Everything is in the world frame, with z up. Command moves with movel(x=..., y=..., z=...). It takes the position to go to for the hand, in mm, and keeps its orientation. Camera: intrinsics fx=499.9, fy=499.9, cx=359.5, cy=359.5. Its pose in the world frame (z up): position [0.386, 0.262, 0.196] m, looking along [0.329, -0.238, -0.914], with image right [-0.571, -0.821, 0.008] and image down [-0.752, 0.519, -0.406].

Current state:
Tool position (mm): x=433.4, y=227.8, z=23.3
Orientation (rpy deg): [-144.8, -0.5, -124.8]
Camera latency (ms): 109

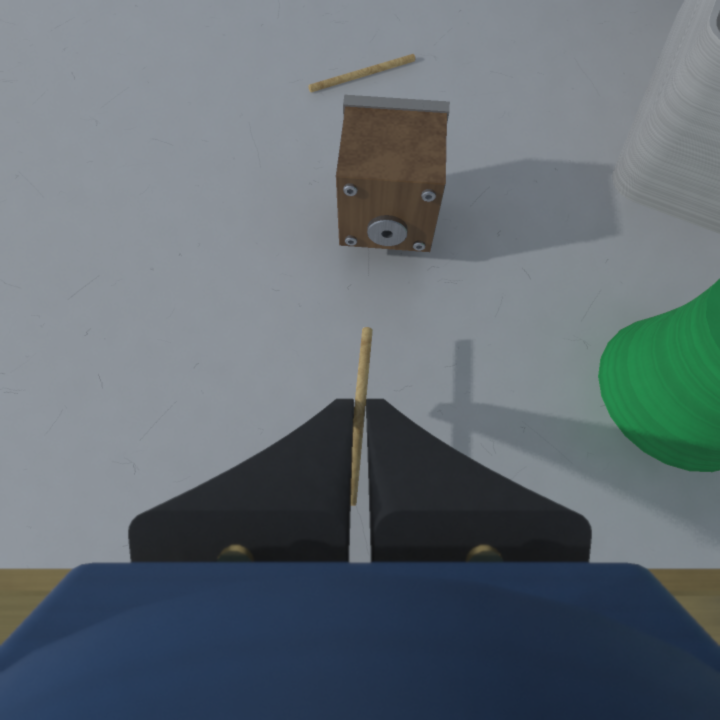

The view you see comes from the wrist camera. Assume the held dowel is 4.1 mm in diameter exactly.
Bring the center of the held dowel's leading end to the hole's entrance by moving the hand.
movel(x=464.1, y=196.3, z=25.2)
